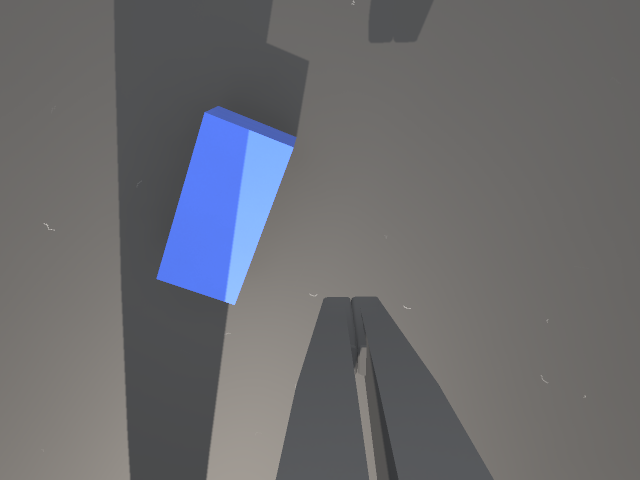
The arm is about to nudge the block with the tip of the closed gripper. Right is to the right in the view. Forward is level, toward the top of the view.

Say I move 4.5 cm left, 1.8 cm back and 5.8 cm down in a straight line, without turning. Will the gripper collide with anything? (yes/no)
yes
